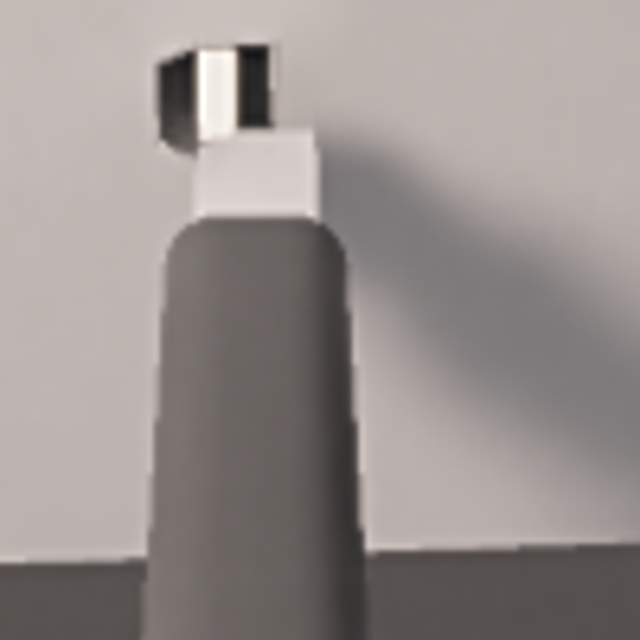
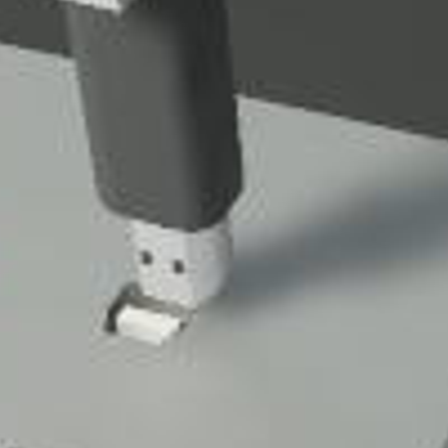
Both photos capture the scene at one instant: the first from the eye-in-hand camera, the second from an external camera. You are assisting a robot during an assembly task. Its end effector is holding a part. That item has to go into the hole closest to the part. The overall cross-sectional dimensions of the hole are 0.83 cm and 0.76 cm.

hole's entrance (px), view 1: (217, 101)
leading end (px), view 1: (256, 182)
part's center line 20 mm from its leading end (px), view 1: (256, 399)
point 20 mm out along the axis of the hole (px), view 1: (227, 292)
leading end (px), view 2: (184, 278)
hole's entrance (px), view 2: (147, 314)
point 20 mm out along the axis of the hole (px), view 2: (123, 161)
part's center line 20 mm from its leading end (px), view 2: (163, 129)
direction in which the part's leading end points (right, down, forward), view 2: [0.02, 0.67, 0.74]
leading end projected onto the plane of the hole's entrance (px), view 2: (188, 307)
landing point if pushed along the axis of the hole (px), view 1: (253, 148)
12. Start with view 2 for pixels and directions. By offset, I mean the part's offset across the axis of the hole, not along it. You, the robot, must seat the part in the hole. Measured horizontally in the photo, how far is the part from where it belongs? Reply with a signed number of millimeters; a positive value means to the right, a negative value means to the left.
+4 mm
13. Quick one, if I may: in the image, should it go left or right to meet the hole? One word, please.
left
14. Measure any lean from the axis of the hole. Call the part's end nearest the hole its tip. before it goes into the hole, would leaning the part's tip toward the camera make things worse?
no
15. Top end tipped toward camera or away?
toward
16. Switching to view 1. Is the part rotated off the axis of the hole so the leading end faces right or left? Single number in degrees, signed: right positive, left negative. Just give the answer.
3
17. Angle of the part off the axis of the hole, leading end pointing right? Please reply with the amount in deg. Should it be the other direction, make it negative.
3
